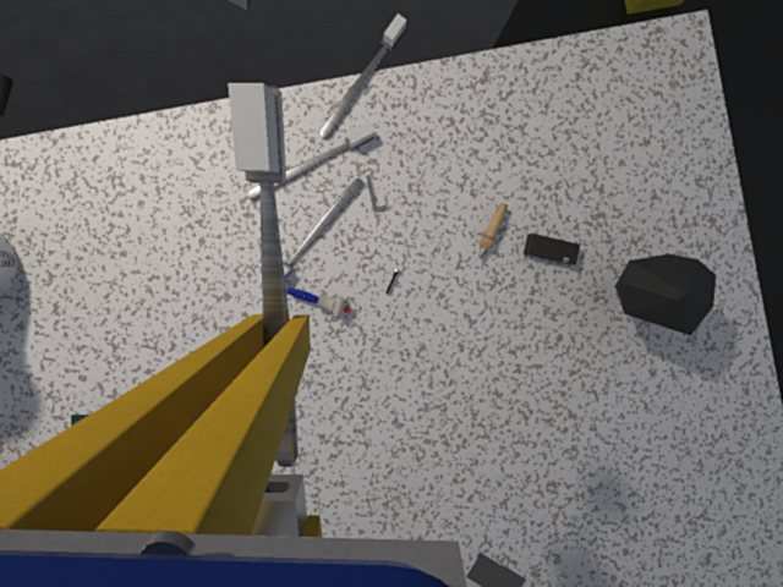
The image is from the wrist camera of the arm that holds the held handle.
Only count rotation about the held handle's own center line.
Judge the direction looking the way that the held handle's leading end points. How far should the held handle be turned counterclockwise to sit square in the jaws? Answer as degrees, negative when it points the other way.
0
